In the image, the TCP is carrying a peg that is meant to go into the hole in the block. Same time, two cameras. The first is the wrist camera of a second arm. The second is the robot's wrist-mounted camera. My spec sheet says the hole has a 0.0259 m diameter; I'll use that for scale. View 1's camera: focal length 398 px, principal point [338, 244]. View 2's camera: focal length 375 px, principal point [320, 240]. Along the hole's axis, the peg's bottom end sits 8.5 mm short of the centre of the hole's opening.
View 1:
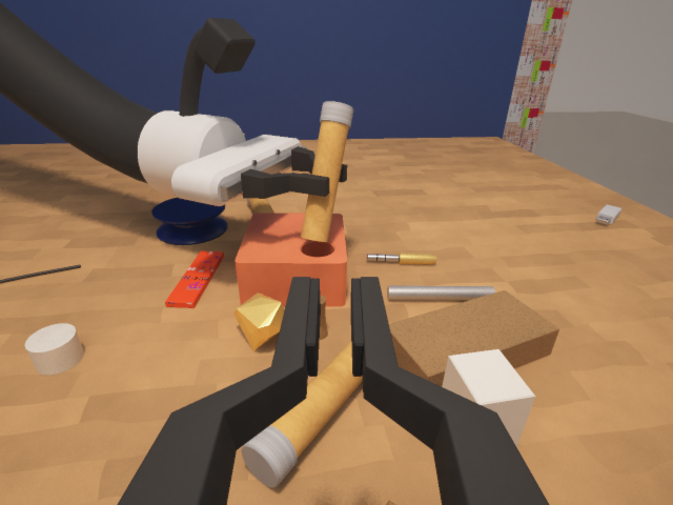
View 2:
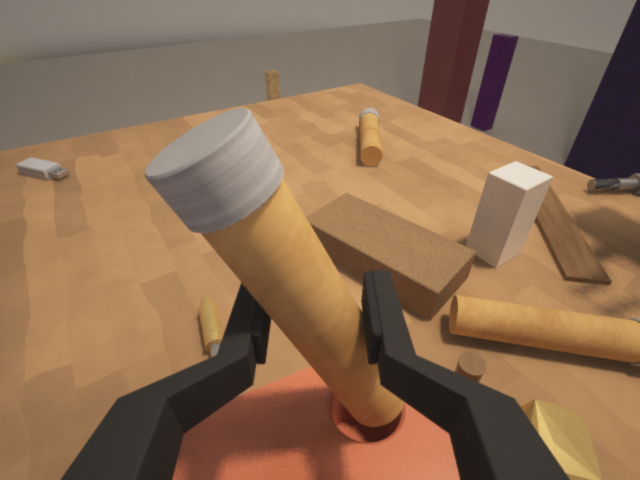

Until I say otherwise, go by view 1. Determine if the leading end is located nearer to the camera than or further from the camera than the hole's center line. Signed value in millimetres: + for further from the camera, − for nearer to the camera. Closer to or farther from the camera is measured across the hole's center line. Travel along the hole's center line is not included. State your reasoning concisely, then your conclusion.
View 1: leading end at [314, 239], hole at [317, 248]
View 2: leading end at [376, 395], hole at [365, 403]
Let g be the gap along the axis, d the offset away from view 1's camera, and s the offset to the right in view 1
s ≈ -2.7 mm
In view 1 it looks 6.6 mm out along the axis: 0.88 g + 0.48 d = 6.6
In view 2 it looks 3.3 mm out along the axis: 0.49 g - 0.55 d + 0.68 s = 3.3
Solving: g = 8.5 mm, d = -1.8 mm
Answer: -1.8
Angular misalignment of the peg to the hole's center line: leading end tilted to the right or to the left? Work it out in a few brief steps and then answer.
Leading end at [314, 239]
50 mm back along its center line: [326, 174]
If it were straight, that would be at [313, 176]
The difference has a component of 12.8 px to the right
At about 1.38 px/mm, that's 12.8 / 1.38 = 9.3 mm
Its back end leans asin(9.3 / 50) = 11° that way, so its leading end points to the left
Answer: Left
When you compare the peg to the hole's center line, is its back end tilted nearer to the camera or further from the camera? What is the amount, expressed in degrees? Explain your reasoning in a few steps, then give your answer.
If it were straight, the peg would be seen about 63° from end-on
It's seen about 85° from end-on
Its back end leans 85 - 63 = 22° further from the camera, so its leading end points nearer to the camera
Answer: 22° further
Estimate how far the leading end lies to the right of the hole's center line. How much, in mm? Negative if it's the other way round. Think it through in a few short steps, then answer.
Leading end at [314, 239], hole at [317, 248]
Gap along the axis ≈ 8.5 mm
Pushed straight in, it lands at [314, 249]
Its miss has a component of 3.5 px to the left
Scale that way ≈ 1.29 px/mm
Offset = 3.5 / 1.29 = 2.7 mm
Answer: -2.7
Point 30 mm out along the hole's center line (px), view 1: [317, 212]
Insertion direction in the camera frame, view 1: [-0.02, 0.88, 0.47]
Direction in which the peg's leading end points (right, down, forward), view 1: [-0.18, 0.98, 0.08]
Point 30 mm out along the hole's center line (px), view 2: [372, 353]
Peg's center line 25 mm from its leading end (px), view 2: [348, 355]
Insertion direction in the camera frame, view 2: [0.00, 0.79, 0.62]
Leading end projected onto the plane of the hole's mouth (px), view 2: [373, 408]
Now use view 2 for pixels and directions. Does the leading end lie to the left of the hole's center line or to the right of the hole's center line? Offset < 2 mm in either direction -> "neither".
Right
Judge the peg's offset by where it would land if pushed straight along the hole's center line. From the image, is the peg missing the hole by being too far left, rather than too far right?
No
